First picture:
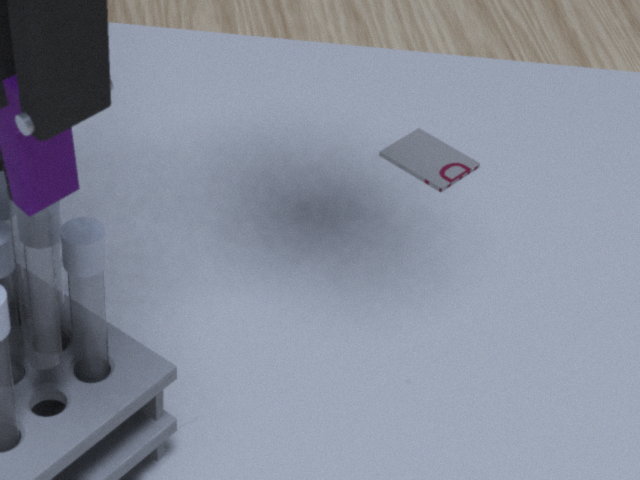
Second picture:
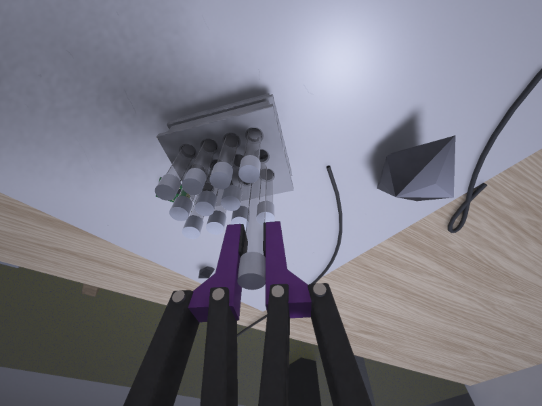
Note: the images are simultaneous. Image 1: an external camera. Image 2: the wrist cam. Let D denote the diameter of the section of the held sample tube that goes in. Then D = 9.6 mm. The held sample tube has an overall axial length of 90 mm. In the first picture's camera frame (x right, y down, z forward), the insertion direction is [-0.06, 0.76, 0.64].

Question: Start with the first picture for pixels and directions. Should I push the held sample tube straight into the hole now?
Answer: Yes. It's lined up and straight, so slide it straight in.
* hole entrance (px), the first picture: [47, 399]
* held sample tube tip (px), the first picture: [44, 357]
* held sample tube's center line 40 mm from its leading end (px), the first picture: [32, 242]
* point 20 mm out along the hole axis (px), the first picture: [42, 347]
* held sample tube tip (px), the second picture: [260, 167]
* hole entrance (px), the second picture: [260, 156]
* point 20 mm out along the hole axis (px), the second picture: [259, 171]
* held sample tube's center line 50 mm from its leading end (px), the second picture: [256, 216]
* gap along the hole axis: 16.1 mm
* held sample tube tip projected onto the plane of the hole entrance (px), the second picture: [260, 156]
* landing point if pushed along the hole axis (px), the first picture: [48, 399]
